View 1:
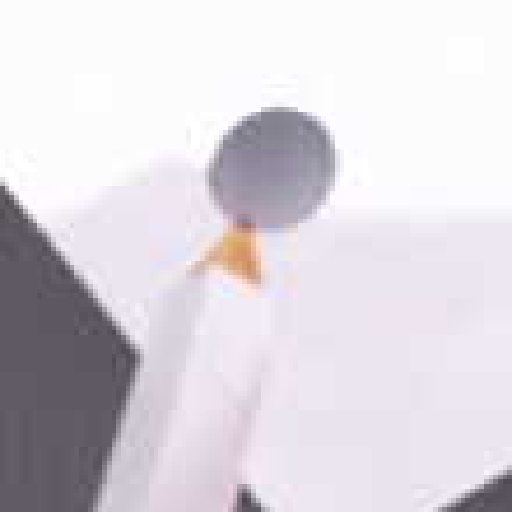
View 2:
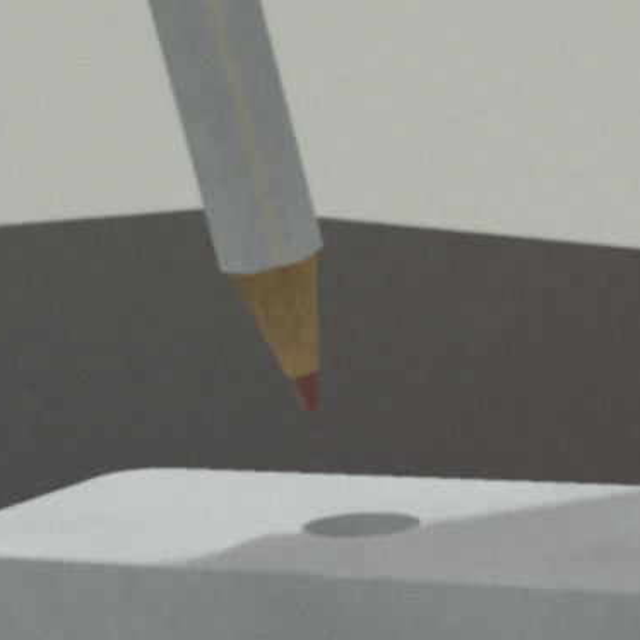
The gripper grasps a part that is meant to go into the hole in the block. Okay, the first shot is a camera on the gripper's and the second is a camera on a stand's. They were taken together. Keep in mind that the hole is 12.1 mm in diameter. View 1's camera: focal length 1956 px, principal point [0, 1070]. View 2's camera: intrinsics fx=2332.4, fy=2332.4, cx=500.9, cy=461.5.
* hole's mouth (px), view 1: [273, 171]
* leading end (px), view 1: [243, 220]
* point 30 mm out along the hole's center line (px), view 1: [304, 357]
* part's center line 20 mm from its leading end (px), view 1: [208, 352]
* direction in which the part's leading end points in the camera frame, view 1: [0.22, -0.79, 0.58]
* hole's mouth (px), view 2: [361, 524]
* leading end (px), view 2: [312, 409]
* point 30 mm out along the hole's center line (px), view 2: [344, 227]
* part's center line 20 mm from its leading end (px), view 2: [261, 217]
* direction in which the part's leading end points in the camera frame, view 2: [0.22, 0.93, 0.29]
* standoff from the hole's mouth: 12.0 mm
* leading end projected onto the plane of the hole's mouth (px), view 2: [319, 526]
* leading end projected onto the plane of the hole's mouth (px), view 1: [233, 151]
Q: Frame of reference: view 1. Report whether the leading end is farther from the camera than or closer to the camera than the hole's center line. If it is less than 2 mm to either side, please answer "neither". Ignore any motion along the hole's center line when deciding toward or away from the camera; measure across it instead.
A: closer
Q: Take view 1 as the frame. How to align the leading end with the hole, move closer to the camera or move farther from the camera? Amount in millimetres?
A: 2.7 mm farther
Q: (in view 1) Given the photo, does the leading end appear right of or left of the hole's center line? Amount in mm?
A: 3.2 mm left
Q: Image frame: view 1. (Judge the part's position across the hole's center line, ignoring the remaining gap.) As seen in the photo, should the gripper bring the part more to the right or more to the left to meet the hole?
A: It should bring it more to the right.
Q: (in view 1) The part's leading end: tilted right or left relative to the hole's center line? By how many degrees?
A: 12 degrees right
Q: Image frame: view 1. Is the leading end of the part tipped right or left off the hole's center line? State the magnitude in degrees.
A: 12 degrees right
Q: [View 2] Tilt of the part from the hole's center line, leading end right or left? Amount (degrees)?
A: 11 degrees right
